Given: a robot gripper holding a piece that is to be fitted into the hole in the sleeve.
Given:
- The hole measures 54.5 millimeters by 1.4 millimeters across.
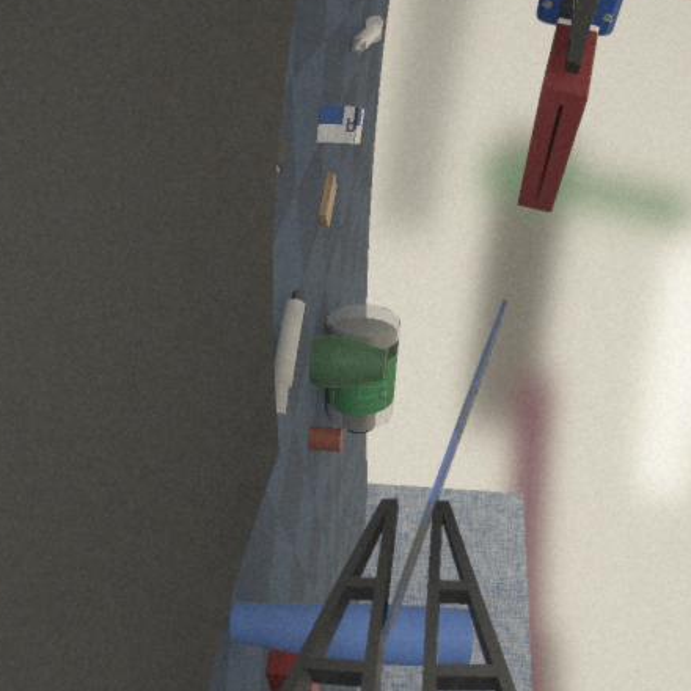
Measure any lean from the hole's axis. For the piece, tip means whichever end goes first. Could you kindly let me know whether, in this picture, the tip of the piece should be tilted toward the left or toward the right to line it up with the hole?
The tip should be tilted toward the left.
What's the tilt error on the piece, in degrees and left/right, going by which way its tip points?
9° right
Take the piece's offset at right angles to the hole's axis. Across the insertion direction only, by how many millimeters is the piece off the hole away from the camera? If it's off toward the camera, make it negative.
-13 mm
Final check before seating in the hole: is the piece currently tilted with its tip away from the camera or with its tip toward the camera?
It is tilted with its tip 4° toward the camera.
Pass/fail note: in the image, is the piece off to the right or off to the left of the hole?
Off to the left
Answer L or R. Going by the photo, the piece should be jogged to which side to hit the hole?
R
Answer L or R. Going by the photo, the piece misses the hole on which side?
L
